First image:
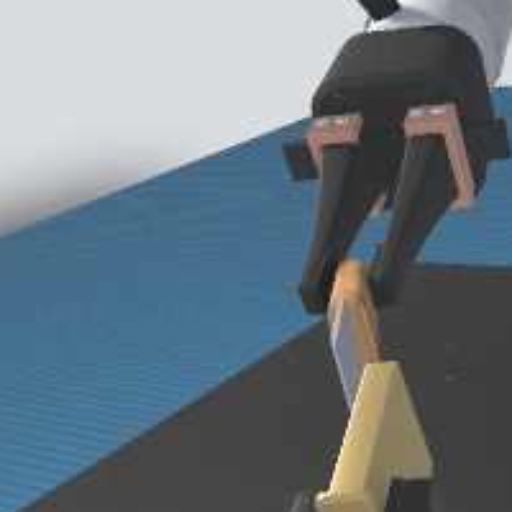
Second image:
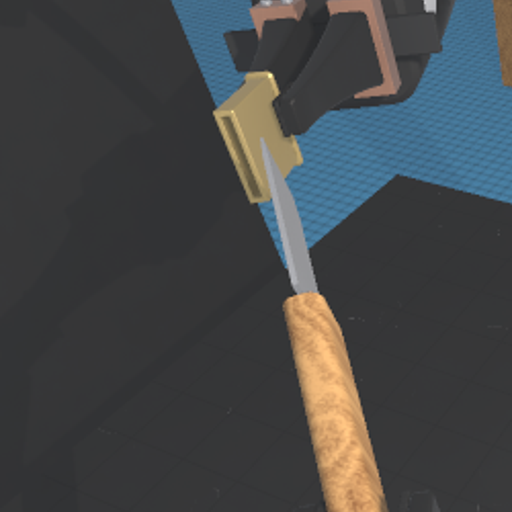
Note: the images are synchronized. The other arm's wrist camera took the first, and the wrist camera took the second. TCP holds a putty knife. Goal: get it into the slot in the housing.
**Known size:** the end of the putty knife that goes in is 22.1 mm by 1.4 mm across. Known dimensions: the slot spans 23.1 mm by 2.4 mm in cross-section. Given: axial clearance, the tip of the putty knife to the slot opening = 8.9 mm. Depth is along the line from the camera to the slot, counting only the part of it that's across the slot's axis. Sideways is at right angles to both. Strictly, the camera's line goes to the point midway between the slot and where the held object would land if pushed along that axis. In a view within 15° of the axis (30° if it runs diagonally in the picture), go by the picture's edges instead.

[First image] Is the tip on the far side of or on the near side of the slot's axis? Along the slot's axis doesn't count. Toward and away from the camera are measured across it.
Far side

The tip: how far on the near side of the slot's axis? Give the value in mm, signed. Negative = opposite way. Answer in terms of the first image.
-6.3

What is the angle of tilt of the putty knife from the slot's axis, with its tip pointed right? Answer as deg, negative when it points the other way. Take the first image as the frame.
+4

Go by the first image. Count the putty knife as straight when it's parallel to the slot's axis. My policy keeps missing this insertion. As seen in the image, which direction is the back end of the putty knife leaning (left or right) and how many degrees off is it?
Left, 4 degrees

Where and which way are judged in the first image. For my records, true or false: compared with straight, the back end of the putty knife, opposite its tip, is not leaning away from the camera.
False

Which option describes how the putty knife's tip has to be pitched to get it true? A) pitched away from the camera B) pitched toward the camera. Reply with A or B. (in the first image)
A

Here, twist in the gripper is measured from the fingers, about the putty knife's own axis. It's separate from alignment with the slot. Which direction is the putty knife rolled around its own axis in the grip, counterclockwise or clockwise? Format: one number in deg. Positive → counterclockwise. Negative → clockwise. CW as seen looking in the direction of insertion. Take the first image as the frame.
-3

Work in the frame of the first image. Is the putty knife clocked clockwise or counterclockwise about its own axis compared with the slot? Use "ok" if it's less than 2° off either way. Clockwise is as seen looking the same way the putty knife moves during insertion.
ok
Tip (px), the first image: (348,396)
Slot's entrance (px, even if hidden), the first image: (401,415)
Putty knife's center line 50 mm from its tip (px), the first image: (352,342)
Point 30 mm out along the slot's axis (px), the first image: (422,323)
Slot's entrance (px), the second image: (241,159)
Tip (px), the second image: (277,169)
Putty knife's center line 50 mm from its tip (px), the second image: (309,303)
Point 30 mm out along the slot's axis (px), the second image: (205,201)
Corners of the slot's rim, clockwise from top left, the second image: (220,117), (229,116), (261,197), (253,198)
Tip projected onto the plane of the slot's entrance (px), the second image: (285,157)
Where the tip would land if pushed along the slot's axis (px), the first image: (338,426)

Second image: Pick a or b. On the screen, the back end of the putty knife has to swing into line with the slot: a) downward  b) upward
b

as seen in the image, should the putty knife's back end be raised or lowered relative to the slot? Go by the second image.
it should be raised.
